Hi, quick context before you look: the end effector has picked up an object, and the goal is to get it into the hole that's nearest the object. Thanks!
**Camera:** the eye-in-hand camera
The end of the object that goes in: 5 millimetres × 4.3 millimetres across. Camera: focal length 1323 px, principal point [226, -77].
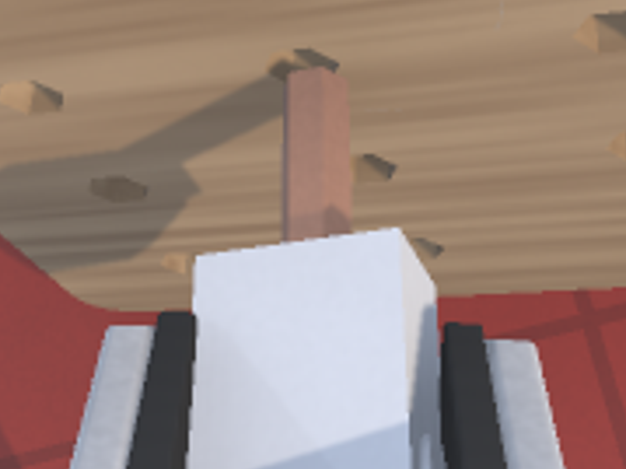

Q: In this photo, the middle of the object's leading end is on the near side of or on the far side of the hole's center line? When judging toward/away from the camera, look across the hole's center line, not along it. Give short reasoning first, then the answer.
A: Leading end at [315, 84], hole at [301, 67]
Gap along the axis ≈ 0.7 mm
Pushed straight in, it lands at [315, 75]
Its miss has a component of 7.1 px to the far side
Scale that way ≈ 6.84 px/mm
Offset = 7.1 / 6.84 = 1.0 mm
Answer: Far side
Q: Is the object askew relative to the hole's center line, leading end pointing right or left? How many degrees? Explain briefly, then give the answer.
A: Leading end at [315, 84]
20 mm back along its center line: [317, 351]
If it were straight, that would be at [302, 357]
The difference has a component of 14.8 px right
At about 15.7 px/mm, that's 14.8 / 15.7 = 0.9 mm
Its tail end leans asin(0.9 / 20) = 3° that way, so its leading end points left
Answer: 3° left
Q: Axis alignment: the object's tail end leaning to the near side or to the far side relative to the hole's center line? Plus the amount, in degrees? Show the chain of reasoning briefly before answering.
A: Leading end at [315, 84]
20 mm back along its center line: [317, 351]
If it were straight, that would be at [302, 357]
The difference has a component of 6.1 px to the near side
At about 5.14 px/mm, that's 6.1 / 5.14 = 1.2 mm
Its tail end leans asin(1.2 / 20) = 3° that way, so its leading end points to the far side
Answer: 3° to the near side
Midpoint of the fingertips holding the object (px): [317, 378]
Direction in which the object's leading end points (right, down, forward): [0.04, -0.77, 0.64]
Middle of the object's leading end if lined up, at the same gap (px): [300, 76]
